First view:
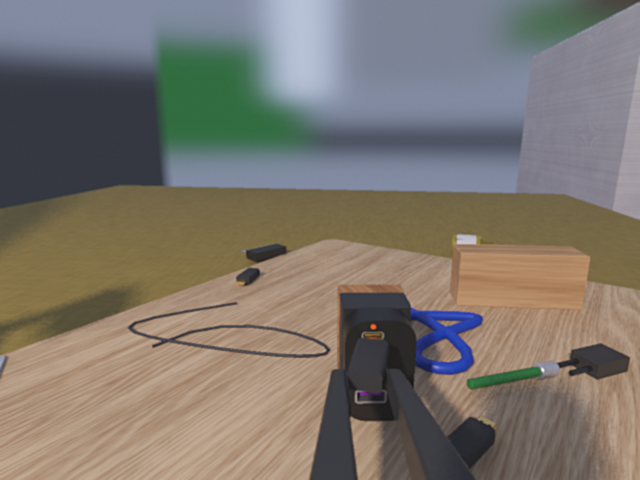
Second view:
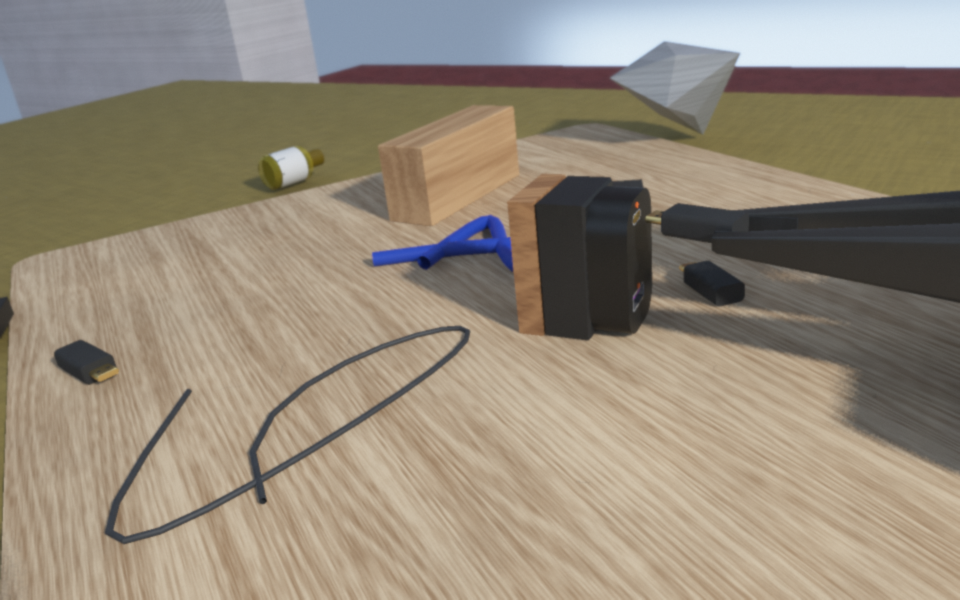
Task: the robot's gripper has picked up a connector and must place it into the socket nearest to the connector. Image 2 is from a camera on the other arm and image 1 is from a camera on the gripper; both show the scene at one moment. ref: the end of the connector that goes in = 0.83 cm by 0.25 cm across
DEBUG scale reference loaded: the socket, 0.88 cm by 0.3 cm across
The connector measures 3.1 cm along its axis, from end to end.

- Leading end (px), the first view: (374, 340)
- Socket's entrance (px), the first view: (373, 335)
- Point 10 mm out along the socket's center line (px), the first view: (376, 347)
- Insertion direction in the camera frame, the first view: [-0.02, -0.25, 0.97]
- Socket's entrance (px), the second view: (636, 217)
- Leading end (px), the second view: (650, 216)
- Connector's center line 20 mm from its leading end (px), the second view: (706, 224)
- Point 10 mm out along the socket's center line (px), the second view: (665, 218)
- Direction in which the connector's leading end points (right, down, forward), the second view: [-0.75, -0.20, 0.63]
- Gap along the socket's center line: 4.9 mm
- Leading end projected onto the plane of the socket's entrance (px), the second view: (636, 215)
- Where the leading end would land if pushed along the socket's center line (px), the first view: (373, 334)

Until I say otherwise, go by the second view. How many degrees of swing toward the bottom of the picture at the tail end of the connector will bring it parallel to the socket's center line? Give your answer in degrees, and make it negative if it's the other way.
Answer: -5

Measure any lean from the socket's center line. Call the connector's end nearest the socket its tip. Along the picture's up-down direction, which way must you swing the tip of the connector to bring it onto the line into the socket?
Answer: Downward

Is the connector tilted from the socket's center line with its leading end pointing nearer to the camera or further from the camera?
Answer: Further

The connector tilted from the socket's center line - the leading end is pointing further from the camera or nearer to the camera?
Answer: Further
